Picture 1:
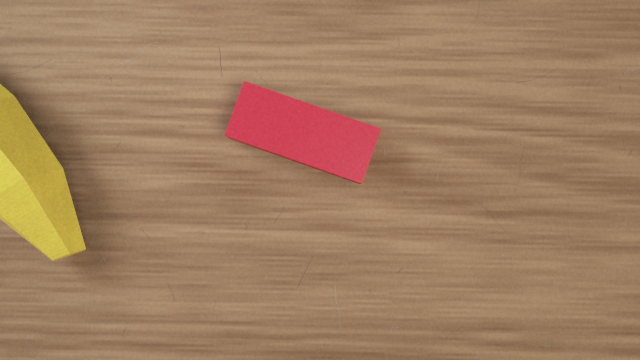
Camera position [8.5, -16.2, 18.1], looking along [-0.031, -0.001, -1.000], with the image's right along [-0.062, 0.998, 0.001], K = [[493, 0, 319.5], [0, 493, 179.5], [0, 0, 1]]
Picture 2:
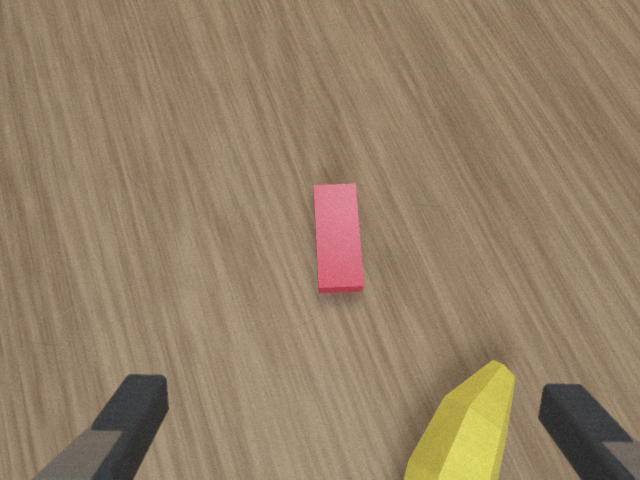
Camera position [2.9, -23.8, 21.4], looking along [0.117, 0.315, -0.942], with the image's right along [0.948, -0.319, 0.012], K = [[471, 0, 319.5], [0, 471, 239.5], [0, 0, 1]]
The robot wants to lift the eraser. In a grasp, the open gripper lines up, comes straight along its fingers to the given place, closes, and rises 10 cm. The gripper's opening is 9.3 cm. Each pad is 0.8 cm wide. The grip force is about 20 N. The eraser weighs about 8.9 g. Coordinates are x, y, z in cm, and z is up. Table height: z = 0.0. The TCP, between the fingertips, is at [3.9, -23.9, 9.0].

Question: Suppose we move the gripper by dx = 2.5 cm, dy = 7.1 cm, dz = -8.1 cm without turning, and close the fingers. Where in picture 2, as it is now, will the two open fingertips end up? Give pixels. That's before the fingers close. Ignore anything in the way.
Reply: [239, 227] and [438, 232]

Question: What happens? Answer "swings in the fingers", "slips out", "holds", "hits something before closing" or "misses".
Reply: holds
